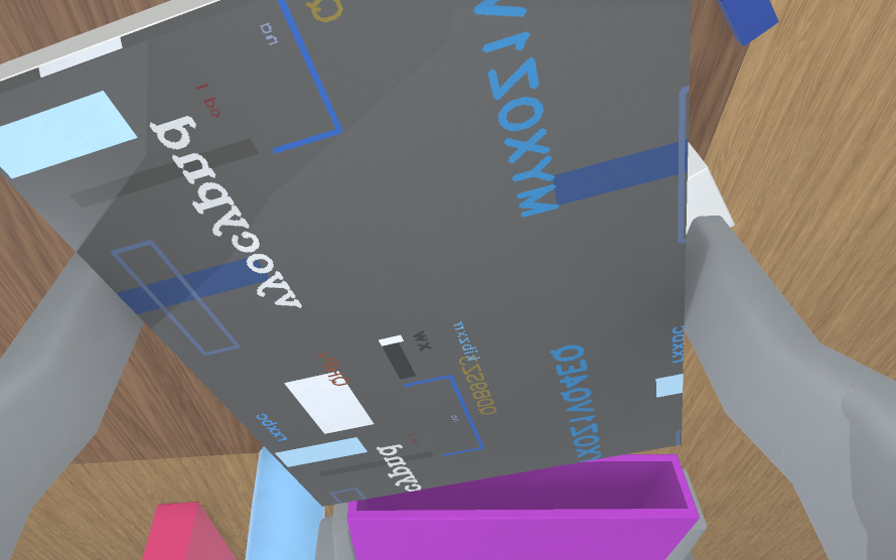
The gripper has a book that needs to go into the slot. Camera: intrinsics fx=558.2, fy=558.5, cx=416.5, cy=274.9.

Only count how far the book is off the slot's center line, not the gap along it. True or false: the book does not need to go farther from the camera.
False
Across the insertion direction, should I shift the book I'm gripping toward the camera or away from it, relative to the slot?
I should shift it away from the camera.
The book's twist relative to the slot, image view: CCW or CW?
CCW
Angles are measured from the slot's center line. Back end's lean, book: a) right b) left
b
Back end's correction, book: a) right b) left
a
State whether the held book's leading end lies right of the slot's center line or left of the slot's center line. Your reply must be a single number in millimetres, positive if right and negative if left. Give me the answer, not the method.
-8
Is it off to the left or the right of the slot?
left
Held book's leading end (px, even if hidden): (489, 459)
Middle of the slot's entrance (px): (518, 485)
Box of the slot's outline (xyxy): [356, 461, 688, 510]
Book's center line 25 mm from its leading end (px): (463, 401)
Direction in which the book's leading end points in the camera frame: [0.30, 0.69, 0.65]
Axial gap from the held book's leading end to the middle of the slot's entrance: 22 mm
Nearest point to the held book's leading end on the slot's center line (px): (529, 443)
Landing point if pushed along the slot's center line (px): (482, 499)
